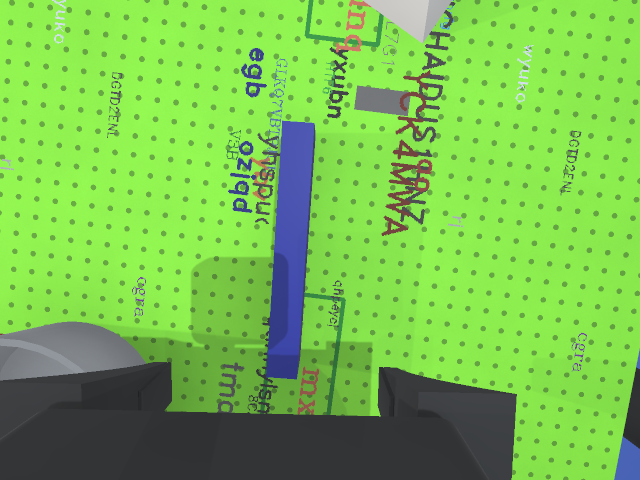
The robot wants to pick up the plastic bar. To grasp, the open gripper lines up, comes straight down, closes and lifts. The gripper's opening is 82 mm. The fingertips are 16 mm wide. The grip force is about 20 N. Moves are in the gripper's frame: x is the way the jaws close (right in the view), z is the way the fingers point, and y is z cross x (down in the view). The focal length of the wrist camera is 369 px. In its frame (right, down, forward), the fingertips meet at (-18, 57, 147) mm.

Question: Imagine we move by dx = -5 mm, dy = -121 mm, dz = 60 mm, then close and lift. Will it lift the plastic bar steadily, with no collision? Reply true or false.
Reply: true
